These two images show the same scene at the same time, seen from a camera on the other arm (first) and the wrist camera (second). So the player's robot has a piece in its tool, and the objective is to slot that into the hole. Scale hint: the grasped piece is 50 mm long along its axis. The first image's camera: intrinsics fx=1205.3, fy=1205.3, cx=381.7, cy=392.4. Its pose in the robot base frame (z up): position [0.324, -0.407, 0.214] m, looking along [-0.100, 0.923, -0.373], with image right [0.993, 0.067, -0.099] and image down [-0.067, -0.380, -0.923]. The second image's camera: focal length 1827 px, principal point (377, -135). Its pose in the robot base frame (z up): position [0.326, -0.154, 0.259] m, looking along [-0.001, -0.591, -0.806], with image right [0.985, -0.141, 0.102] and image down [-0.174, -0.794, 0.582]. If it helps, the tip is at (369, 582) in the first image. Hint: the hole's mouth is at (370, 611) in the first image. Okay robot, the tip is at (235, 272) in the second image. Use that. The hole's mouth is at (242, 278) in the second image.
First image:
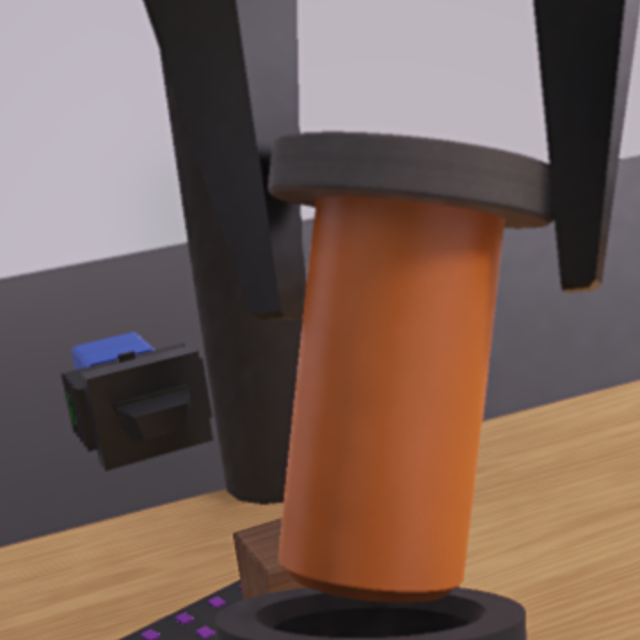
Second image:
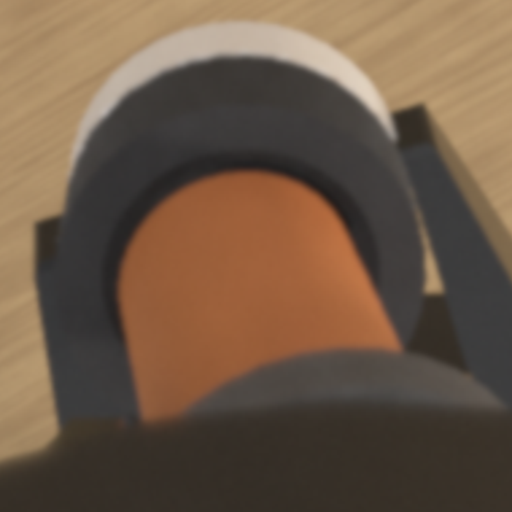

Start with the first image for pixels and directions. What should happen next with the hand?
Swing the piece's back end 7° left and 2° away from the camera, pivoting on its tip. Move the piece 2.3 mm towards the camera. Then push it straight in.
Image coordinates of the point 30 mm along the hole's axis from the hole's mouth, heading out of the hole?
(365, 353)
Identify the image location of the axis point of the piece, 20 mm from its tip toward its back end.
(387, 414)
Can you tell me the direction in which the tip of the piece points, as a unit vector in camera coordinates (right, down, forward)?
[-0.11, 0.99, 0.06]
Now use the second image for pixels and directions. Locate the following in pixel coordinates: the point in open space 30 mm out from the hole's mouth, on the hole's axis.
(250, 454)
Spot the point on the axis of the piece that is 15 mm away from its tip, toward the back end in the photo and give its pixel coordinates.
(261, 352)
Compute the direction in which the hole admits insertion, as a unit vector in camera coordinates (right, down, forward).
[-0.09, -0.26, 0.96]
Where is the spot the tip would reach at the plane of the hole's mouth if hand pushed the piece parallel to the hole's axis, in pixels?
(234, 258)
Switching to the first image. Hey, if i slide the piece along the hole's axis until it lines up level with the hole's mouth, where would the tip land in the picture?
(370, 607)
